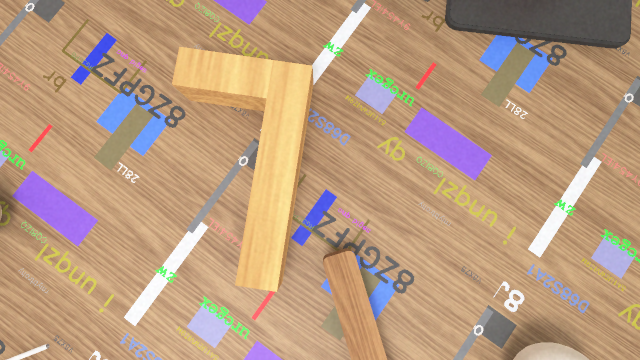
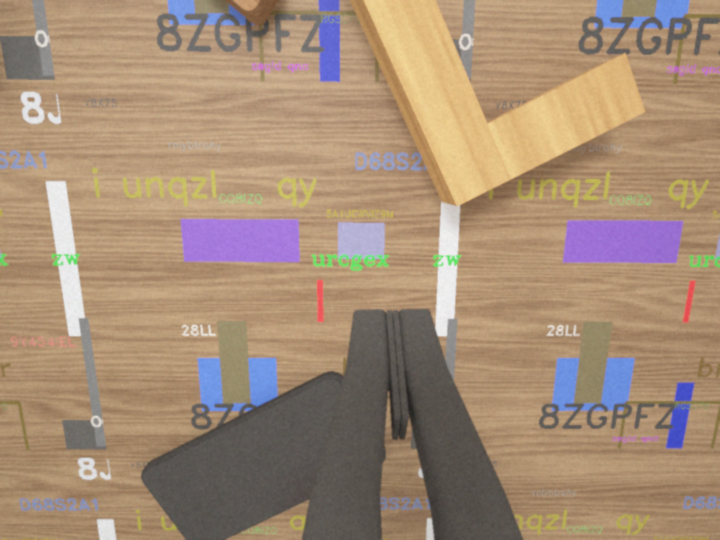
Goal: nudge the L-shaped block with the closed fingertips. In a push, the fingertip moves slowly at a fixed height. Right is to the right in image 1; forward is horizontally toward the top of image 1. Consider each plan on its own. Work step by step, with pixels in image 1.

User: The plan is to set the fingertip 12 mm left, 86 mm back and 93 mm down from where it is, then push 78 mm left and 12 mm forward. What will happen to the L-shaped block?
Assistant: Center of mass: (263, 146)
Path: (363, 186) to (253, 170)
Looking along the push, its line passes 19 mm left of the center of mass.
Pushing on the left turns it clockwise.
Answer: It slides, and turns clockwise by about 20° (seen from above).

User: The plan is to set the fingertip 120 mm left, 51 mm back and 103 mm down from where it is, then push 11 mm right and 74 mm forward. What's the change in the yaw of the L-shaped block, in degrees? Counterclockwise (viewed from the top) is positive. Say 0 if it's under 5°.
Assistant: Center of mass: (263, 146)
Path: (215, 140) to (233, 44)
Looking along the push, its line passes 35 mm left of the center of mass.
Pushing on the left turns it clockwise.
Answer: -26

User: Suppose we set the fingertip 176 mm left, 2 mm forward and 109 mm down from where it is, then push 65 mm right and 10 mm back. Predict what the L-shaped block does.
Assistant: Center of mass: (263, 146)
Path: (148, 74) to (231, 86)
Looking along the push, its line passes 44 mm left of the center of mass.
Pushing on the left turns it clockwise.
Answer: It slides, and turns clockwise by about 20° (seen from above).
